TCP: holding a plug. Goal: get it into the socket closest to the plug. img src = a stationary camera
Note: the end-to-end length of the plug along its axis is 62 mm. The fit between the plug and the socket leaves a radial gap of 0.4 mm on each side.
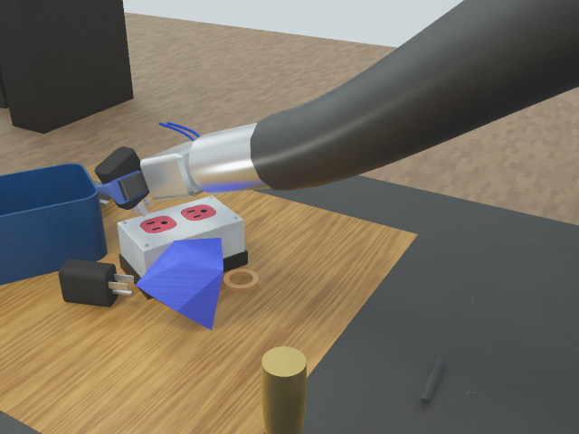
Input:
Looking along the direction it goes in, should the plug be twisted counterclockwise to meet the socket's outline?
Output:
No.

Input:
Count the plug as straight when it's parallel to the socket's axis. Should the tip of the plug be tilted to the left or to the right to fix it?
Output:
The tip should be tilted to the left.

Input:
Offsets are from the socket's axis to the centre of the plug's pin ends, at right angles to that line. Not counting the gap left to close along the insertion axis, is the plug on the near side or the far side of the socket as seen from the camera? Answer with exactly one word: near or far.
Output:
far

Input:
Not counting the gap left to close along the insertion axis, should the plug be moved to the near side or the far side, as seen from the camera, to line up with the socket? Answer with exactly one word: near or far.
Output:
near

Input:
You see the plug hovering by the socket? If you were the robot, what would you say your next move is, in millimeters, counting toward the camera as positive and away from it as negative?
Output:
+8 mm

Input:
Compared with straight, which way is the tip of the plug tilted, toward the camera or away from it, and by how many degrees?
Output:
Away from the camera, 7°

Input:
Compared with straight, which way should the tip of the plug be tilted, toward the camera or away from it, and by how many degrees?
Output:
Toward the camera, 7°

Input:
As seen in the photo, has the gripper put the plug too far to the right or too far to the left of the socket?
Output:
It has put it too far to the left.

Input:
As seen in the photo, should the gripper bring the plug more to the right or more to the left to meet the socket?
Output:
It should bring it more to the right.
